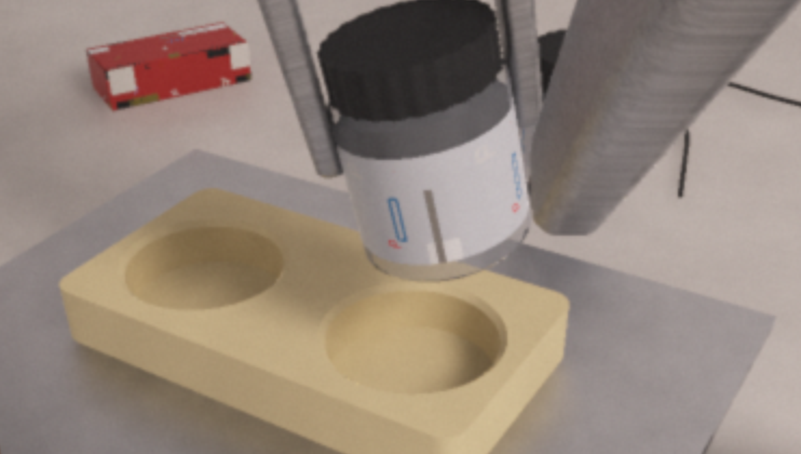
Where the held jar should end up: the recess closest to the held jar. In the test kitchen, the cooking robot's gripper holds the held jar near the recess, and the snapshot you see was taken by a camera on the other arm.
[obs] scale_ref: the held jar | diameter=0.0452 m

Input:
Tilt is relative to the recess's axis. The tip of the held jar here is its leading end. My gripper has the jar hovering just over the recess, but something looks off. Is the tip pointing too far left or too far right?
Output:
Too far right.
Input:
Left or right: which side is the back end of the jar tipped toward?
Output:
Left
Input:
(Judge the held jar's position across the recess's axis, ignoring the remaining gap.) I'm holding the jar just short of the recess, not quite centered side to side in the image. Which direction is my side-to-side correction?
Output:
Leftward.
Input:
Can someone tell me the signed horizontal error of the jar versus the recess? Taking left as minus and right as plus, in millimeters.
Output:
+9.5 mm
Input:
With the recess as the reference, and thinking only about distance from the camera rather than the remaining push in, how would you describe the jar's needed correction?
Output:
Further from the camera
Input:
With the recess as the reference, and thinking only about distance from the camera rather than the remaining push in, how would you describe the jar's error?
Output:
Closer to the camera than the target
